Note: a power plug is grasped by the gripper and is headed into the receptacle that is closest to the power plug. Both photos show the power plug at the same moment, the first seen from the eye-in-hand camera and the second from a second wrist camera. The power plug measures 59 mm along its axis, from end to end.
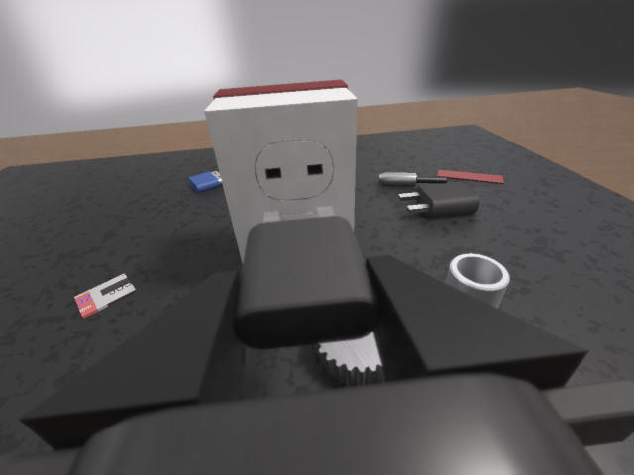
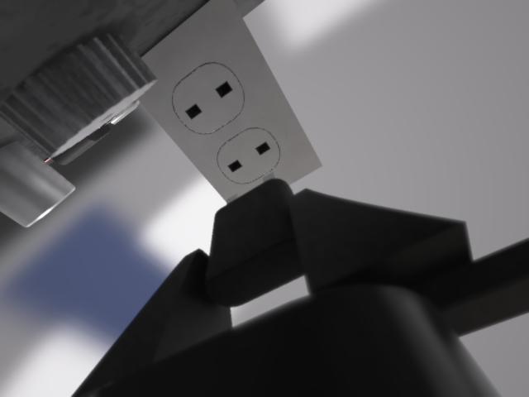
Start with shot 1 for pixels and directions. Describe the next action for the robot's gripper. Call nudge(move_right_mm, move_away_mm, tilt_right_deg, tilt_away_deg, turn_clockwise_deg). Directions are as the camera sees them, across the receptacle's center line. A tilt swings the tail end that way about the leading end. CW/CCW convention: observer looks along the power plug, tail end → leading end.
nudge(0.0, -0.4, 0, 0, 0)
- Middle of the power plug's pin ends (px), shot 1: [298, 212]
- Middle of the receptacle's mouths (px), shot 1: [294, 171]
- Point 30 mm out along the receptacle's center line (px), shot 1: [296, 198]
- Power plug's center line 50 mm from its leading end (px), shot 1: [306, 301]
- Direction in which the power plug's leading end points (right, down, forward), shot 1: [-0.08, -0.57, 0.81]
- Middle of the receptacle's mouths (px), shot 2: [248, 157]
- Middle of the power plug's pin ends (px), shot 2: [251, 188]
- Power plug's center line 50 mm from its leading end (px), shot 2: [258, 257]
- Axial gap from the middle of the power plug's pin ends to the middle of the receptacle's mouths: 42 mm
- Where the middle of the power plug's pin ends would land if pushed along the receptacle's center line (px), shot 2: [248, 156]
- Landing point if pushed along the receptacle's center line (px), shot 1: [294, 172]
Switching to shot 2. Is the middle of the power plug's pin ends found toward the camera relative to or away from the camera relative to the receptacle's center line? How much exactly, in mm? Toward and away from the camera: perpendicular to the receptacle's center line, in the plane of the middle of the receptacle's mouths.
0 mm
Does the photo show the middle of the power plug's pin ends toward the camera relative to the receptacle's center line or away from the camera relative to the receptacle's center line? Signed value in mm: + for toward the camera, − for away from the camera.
0
